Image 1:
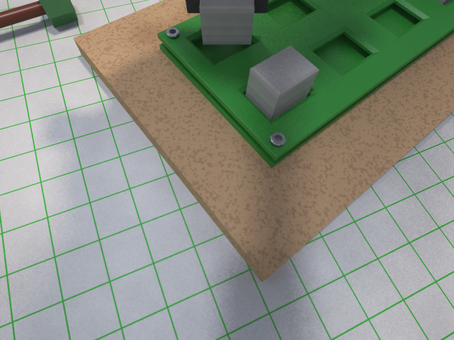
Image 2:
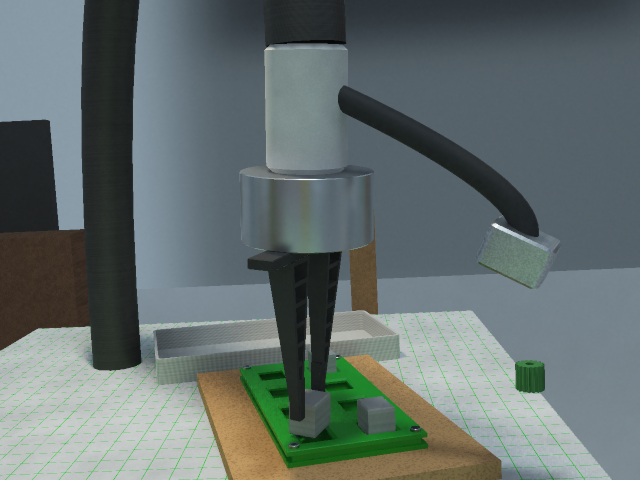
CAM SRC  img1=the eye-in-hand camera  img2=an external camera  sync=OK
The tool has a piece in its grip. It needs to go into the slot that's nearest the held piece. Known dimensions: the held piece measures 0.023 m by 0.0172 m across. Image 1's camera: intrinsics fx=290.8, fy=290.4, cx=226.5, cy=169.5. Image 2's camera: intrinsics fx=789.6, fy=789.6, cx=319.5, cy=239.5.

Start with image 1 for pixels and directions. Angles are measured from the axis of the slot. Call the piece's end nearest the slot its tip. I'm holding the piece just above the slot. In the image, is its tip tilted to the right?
Yes
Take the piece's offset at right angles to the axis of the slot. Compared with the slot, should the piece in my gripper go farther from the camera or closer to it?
It should go closer to the camera.
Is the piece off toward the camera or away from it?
away
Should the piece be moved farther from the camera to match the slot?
No
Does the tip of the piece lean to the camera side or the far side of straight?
It leans to the far side, by 4.8°.
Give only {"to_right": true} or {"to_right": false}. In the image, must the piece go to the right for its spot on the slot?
{"to_right": false}
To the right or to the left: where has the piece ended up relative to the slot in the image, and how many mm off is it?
To the right, 1.8 mm
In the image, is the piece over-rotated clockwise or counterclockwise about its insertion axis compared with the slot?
clockwise
